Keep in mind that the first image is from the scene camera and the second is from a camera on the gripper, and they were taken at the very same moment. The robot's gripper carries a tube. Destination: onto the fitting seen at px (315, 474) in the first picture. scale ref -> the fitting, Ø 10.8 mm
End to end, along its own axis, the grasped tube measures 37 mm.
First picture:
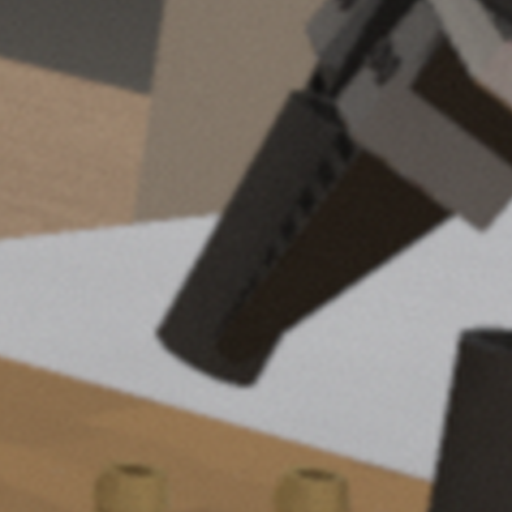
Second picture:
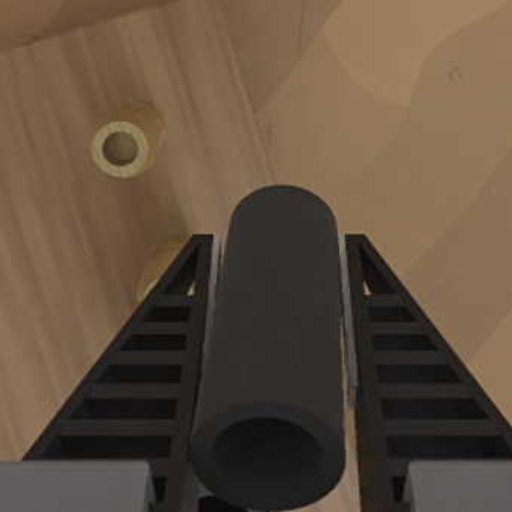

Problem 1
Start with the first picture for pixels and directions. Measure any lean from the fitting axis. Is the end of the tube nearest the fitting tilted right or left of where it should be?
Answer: left

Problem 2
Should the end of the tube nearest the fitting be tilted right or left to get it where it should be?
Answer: right

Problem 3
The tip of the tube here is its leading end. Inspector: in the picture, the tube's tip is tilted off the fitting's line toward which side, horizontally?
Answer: Left

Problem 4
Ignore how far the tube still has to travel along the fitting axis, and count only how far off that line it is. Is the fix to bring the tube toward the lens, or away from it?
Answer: Toward the lens, 14.8 mm.

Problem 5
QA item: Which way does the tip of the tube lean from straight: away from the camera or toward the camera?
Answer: The tip leans 3° away from the camera.

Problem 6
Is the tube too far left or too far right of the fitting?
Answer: left
